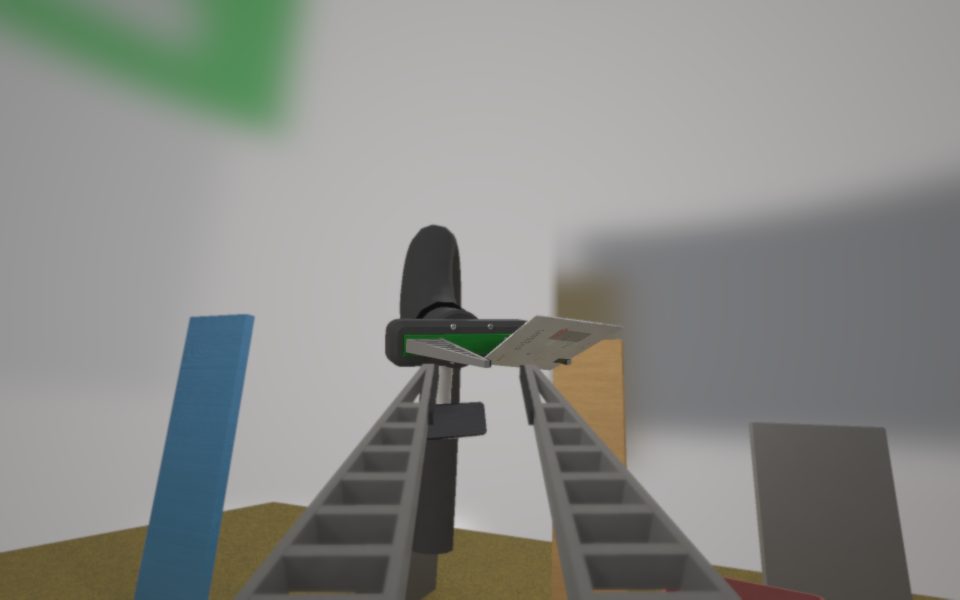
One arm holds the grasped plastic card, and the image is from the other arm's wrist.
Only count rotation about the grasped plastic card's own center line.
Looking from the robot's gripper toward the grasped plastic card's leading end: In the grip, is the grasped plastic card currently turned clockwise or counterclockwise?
counterclockwise
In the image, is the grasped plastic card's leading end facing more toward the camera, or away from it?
toward
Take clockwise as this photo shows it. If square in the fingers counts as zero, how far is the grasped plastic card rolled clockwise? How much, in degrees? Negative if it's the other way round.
7
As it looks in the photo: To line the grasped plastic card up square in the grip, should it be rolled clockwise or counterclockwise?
counterclockwise
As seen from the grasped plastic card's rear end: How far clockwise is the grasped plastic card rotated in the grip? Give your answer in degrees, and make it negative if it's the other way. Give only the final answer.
-7
